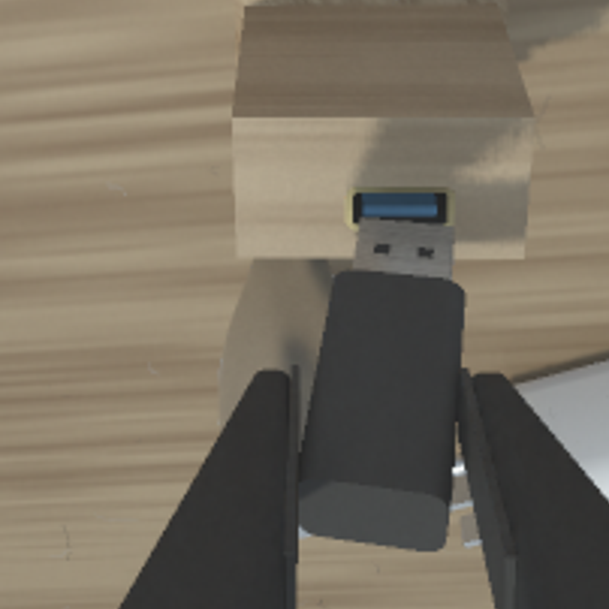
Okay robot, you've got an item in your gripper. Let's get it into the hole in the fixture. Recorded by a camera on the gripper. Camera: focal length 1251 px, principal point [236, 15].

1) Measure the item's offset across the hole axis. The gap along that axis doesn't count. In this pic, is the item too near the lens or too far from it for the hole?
Too far
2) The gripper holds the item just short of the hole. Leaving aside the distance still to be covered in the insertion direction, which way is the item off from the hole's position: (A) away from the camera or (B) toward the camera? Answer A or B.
A
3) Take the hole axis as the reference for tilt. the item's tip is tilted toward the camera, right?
yes
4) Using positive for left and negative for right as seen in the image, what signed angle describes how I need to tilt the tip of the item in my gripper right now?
9°
